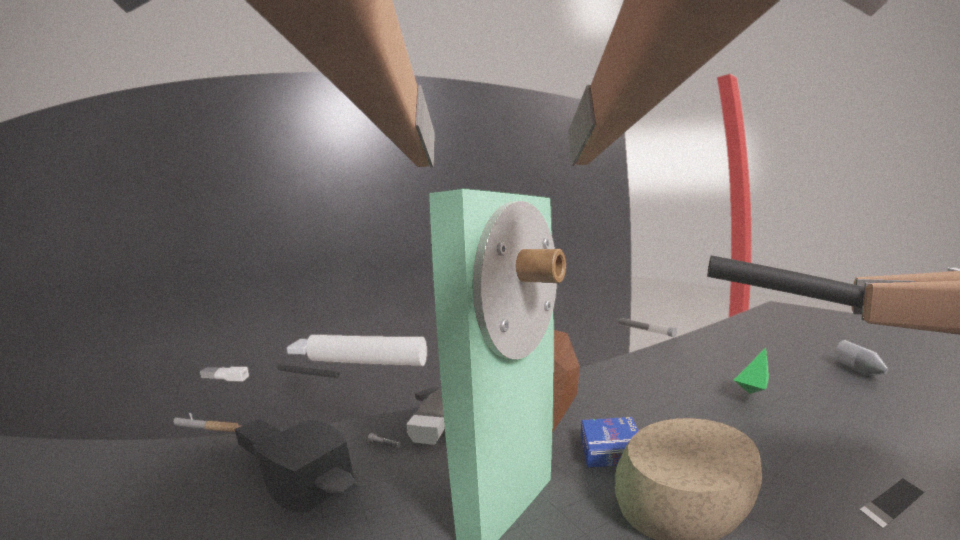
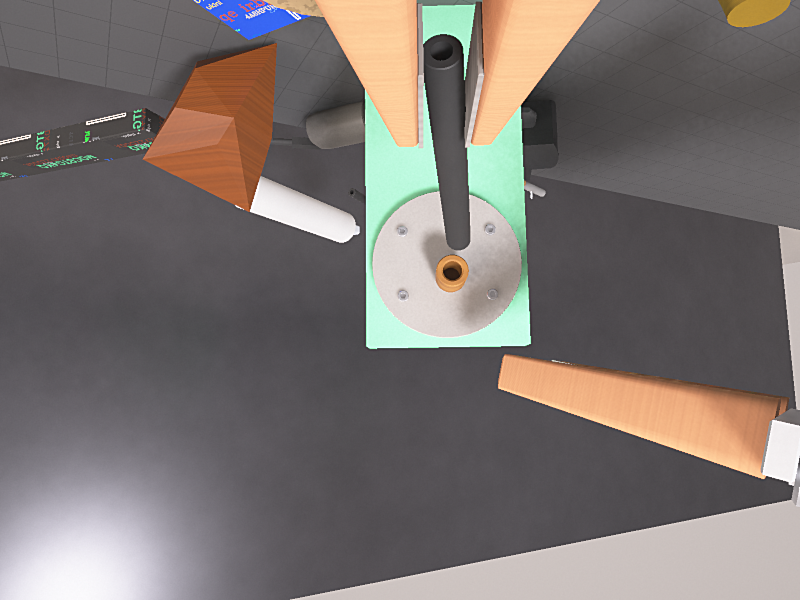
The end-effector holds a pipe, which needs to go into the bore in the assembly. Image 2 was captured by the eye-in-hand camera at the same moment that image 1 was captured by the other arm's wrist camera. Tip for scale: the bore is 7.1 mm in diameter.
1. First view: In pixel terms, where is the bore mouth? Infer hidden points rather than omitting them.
(559, 266)

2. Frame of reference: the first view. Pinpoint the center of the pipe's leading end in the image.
(709, 266)

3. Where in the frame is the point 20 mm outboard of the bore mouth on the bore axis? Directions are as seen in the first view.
(615, 267)

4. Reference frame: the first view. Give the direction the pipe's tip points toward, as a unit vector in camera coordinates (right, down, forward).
[-0.87, -0.17, 0.46]

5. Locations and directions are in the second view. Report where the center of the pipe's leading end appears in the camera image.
(458, 239)

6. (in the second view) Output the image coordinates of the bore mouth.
(452, 270)

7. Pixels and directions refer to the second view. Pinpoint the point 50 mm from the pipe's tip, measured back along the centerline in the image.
(449, 138)

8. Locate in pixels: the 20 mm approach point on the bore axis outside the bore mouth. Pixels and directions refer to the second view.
(455, 258)

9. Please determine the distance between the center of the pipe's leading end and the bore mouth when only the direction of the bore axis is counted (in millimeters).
50.8 mm

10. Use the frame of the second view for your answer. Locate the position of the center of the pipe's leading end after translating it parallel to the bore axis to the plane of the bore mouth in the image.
(449, 272)

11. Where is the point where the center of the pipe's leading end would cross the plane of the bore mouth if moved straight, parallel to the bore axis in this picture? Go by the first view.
(561, 263)

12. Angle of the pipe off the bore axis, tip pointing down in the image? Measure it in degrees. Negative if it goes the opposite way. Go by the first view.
-9

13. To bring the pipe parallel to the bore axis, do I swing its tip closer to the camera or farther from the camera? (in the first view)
Farther

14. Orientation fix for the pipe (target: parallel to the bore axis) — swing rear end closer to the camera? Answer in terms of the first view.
Yes

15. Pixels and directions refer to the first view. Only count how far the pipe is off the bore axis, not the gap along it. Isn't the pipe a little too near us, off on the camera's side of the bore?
No

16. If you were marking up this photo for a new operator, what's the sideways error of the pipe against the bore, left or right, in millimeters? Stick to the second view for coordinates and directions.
Left, 1.0 mm

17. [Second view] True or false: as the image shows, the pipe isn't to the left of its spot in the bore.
False
